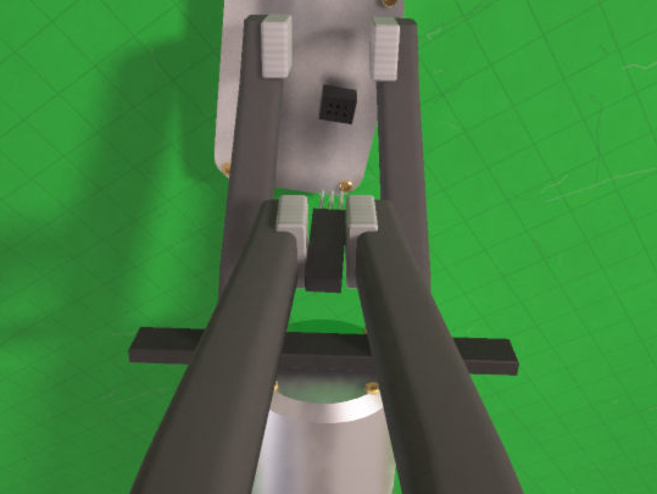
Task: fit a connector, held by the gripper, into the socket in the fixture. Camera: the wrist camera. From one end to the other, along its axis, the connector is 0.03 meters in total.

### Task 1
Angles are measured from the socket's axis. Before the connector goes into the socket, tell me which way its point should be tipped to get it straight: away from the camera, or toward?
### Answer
Away
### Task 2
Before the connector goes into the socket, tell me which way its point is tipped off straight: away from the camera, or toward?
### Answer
Toward
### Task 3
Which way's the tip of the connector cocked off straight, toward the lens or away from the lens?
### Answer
Toward
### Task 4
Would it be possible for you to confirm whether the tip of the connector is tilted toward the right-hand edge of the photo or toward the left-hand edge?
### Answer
It is tilted toward the right-hand edge.
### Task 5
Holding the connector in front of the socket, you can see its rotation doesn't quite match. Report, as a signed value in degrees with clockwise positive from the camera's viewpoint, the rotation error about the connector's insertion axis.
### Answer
-10 degrees
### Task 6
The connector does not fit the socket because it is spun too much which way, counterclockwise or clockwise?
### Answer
counterclockwise
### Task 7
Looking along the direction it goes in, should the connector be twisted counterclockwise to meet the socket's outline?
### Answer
No.
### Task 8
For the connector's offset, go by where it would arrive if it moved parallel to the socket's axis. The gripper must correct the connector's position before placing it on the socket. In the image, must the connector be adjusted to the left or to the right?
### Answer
To the right
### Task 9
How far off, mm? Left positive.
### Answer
1.5 mm
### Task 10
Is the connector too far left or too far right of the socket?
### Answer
left
